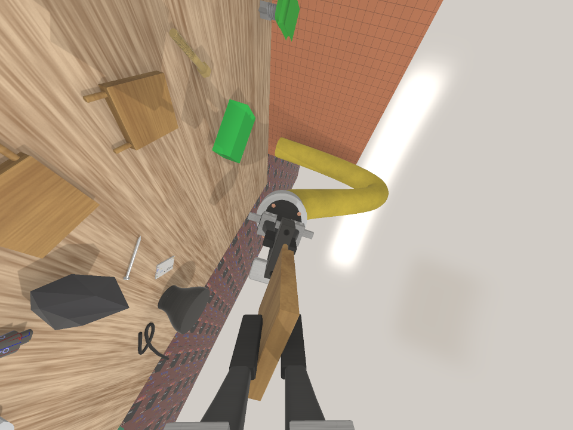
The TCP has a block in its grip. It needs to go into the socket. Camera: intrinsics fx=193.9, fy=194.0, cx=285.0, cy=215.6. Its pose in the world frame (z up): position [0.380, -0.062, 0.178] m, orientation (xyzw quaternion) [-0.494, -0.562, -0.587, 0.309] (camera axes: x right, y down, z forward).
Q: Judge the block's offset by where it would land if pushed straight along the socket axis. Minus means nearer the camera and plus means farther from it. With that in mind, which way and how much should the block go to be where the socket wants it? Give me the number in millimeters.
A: -3.8 mm
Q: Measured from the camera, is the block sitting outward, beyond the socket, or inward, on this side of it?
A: Outward
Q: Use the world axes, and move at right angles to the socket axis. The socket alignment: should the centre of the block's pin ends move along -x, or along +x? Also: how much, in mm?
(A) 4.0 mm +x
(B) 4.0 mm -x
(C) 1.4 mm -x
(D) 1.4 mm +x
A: B
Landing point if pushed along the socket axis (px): (277, 257)
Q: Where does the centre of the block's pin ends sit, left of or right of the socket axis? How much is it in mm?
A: Left, 1.2 mm
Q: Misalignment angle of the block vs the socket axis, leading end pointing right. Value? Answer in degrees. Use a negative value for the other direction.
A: 0
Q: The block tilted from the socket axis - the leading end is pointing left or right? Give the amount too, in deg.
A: 0°
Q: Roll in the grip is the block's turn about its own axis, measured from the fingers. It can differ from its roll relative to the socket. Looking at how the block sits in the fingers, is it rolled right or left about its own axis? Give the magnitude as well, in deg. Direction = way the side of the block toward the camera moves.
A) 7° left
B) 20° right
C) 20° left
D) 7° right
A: B
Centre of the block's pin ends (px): (276, 268)
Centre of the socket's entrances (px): (279, 253)
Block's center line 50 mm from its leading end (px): (272, 320)
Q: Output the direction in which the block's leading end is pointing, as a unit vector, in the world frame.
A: [-0.03, 0.98, -0.21]
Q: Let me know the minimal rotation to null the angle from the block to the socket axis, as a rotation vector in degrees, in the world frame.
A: [1, 0, -2]
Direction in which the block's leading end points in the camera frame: [0.00, -0.28, 0.96]
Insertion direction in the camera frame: [0.00, -0.25, 0.97]
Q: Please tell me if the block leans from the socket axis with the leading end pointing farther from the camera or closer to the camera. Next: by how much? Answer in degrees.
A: Closer, 2°
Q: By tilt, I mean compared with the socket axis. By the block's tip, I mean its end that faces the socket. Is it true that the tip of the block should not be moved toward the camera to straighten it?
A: Yes
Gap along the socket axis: 19.0 mm
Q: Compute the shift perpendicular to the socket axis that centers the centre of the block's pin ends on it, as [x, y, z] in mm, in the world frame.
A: [-4.0, 0.1, 0.3]
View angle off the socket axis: 25°
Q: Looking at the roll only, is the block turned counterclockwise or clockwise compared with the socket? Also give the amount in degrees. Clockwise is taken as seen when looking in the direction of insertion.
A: Clockwise, 1°
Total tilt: 2°
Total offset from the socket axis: 4.0 mm
